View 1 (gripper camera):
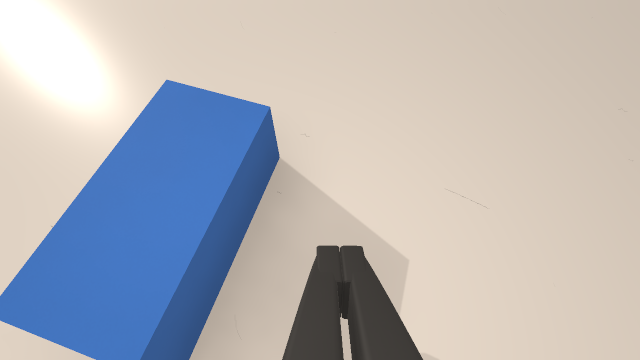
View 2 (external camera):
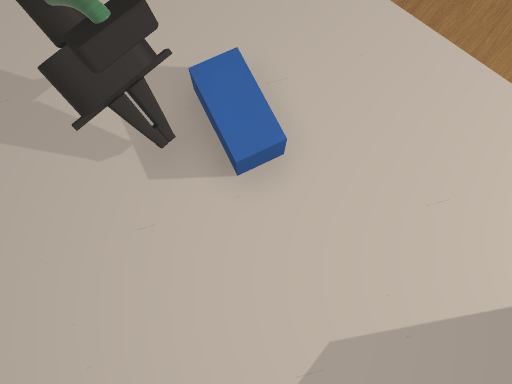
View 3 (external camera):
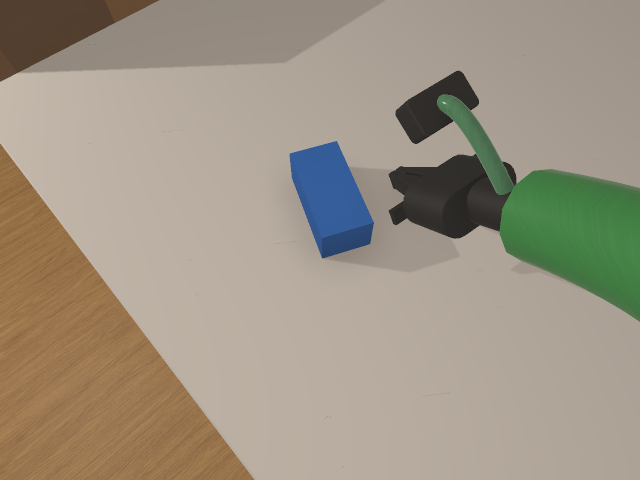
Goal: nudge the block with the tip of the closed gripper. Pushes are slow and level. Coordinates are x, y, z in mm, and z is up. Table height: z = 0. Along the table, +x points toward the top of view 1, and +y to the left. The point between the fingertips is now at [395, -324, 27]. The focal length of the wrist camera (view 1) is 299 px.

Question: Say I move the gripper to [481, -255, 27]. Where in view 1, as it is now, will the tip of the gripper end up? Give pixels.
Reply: [207, 102]

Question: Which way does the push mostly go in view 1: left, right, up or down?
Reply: up

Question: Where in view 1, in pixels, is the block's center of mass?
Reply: [176, 212]

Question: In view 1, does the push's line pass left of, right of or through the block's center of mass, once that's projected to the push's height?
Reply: Right of it

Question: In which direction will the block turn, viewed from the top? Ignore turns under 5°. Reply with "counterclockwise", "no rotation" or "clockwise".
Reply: counterclockwise

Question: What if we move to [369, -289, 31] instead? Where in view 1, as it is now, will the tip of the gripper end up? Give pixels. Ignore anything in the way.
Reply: [244, 333]
